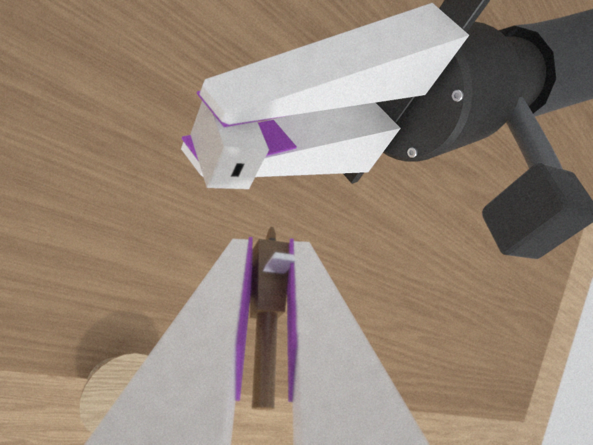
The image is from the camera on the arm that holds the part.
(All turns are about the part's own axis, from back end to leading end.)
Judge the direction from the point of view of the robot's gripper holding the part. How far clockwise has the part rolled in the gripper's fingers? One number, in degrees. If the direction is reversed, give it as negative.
14
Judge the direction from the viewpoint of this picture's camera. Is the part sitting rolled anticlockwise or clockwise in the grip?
clockwise
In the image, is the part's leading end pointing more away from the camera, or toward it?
away
